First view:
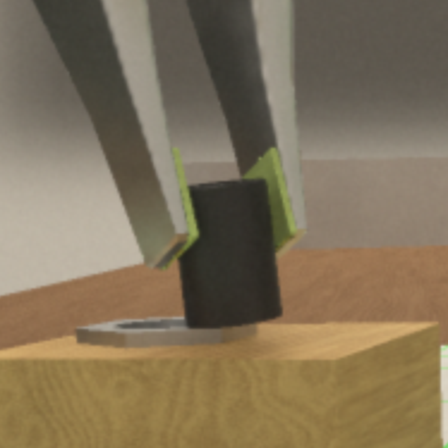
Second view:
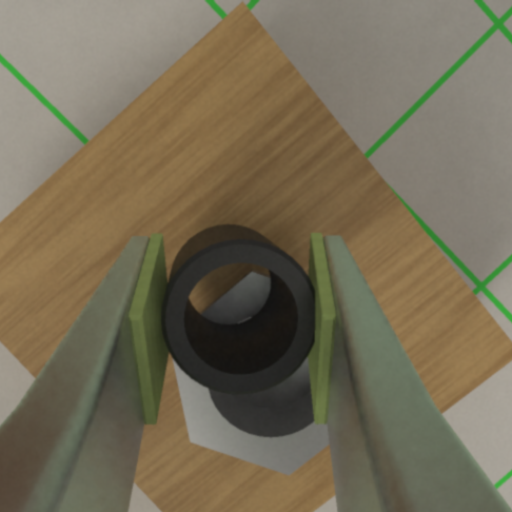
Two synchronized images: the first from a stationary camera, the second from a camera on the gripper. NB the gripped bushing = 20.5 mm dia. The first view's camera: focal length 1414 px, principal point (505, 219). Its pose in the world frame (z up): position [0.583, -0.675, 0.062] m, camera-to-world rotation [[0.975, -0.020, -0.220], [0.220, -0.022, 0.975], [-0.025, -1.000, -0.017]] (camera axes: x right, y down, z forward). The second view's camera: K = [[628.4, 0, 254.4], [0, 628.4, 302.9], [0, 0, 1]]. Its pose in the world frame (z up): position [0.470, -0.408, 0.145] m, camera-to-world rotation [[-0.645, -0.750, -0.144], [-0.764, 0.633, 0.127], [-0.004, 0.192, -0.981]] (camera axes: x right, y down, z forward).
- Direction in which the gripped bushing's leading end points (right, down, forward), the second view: [-0.10, -0.19, 0.98]
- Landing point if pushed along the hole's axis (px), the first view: (234, 325)
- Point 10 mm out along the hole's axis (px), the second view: (272, 395)
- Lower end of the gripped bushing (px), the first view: (234, 320)
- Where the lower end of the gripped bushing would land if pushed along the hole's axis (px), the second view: (229, 282)
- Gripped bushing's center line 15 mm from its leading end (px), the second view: (234, 298)
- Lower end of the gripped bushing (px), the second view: (228, 283)
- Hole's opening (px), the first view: (168, 323)
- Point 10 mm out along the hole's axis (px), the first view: (167, 278)
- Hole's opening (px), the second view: (271, 376)
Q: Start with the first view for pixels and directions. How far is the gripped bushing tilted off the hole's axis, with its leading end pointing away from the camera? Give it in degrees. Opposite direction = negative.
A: 3
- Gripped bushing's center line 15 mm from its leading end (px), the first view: (226, 251)
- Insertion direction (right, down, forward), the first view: [0.02, 1.00, 0.02]
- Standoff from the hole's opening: 0.0012 m
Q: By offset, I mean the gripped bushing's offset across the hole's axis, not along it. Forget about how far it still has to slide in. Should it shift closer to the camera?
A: No
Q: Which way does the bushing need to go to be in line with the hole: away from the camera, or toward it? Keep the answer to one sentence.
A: It needs to go away from the camera.
